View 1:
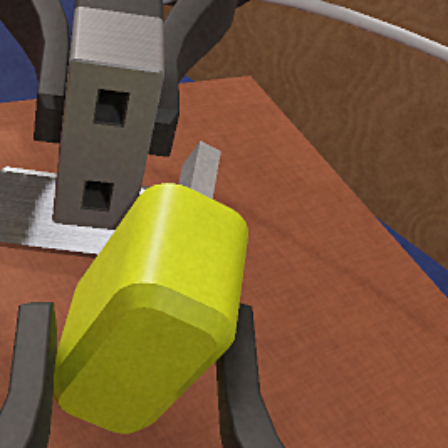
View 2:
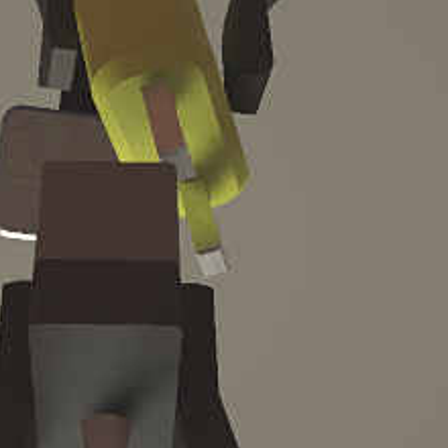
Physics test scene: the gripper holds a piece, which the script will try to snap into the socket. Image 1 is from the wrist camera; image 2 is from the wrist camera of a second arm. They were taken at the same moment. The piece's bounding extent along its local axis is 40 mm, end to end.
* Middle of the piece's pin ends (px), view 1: [172, 195]
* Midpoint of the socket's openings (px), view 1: [103, 154]
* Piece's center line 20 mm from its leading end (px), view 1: [154, 277]
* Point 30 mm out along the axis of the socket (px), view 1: [97, 275]
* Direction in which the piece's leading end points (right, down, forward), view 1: [0.15, -0.72, 0.67]
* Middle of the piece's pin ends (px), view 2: [197, 218]
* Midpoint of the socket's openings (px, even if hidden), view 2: [108, 267]
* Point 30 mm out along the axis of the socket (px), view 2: [112, 116]
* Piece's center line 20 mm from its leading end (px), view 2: [171, 124]
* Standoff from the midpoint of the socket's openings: 11.7 mm
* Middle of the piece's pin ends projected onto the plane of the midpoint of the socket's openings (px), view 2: [199, 281]
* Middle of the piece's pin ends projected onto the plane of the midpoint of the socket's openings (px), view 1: [171, 151]
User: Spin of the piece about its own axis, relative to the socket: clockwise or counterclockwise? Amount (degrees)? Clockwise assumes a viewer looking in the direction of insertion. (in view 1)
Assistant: 17 degrees clockwise
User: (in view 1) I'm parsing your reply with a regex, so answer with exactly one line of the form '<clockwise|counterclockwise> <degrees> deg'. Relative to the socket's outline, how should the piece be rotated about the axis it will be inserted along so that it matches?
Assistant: counterclockwise 17 deg
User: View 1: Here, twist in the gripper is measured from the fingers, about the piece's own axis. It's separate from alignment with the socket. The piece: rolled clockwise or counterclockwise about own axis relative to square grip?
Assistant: Clockwise
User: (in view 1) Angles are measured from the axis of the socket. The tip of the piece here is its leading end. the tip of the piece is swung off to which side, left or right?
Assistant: right
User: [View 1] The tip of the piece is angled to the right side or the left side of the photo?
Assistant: It is angled to the right side.
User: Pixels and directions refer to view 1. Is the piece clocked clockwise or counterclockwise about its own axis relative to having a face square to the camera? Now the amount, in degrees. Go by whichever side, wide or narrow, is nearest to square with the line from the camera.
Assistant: 18 degrees clockwise
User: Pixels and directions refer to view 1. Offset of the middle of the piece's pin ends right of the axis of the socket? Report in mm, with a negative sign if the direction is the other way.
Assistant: 12.6
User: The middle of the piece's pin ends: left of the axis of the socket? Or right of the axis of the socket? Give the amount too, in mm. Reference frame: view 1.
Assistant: 12.6 mm right
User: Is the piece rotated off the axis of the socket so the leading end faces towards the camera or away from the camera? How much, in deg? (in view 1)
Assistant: 1 degree away
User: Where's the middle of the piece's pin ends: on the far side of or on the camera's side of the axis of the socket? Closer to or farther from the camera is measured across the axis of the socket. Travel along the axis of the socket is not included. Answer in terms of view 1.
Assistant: Camera's side
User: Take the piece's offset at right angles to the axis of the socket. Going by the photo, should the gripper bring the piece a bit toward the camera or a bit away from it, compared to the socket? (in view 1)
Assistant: A bit away from the camera, 0.9 mm.
